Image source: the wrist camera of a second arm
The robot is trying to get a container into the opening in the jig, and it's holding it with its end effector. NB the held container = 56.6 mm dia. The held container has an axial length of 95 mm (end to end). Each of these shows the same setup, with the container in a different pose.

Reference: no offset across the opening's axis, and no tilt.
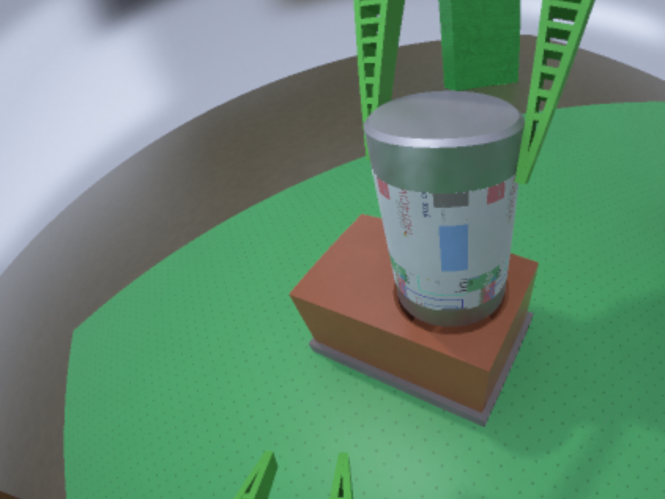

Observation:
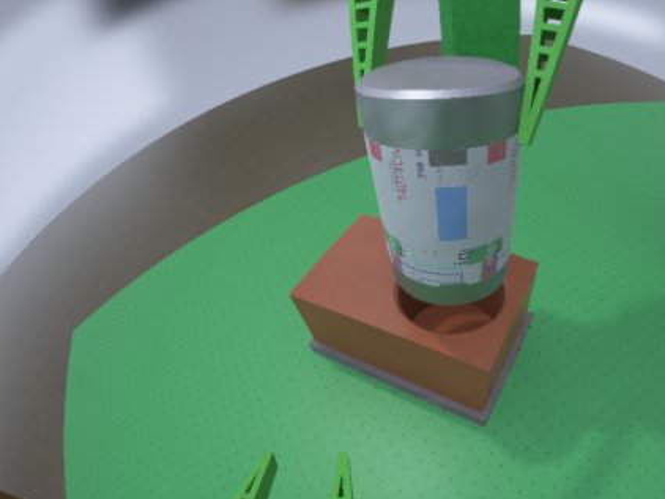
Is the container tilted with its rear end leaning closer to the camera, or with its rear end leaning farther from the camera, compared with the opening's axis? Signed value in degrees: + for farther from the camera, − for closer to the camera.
0
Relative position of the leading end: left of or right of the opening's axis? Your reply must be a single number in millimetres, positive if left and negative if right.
0
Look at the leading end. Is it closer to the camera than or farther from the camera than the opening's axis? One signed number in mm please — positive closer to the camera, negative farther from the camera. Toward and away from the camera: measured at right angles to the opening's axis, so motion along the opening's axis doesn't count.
0
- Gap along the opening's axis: 17 mm

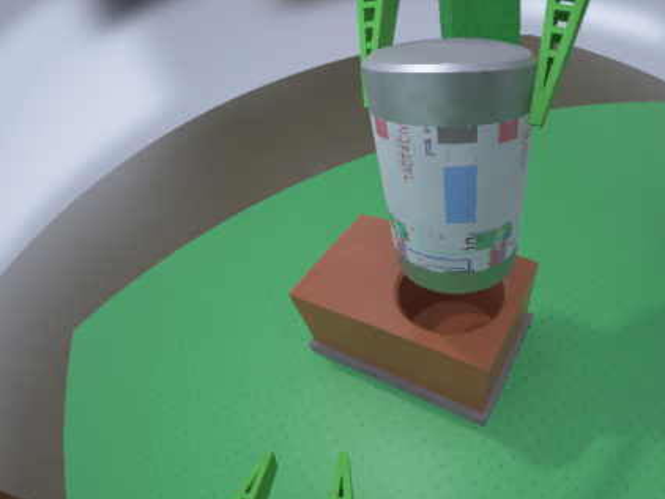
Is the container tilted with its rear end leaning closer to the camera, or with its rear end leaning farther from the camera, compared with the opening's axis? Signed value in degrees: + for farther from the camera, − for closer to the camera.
0
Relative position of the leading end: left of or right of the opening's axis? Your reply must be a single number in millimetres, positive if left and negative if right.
-3
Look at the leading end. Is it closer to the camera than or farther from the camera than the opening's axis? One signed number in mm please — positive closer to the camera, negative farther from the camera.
0
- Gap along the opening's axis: 25 mm

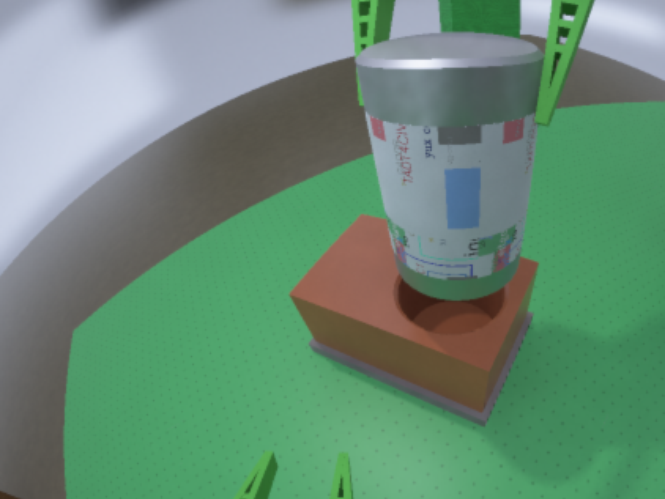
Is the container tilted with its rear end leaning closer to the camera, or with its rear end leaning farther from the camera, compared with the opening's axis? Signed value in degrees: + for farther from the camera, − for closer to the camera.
-1
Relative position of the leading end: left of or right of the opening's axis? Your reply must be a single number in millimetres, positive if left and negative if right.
-3
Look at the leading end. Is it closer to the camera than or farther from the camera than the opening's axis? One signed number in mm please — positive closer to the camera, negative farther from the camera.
6
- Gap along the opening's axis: 28 mm
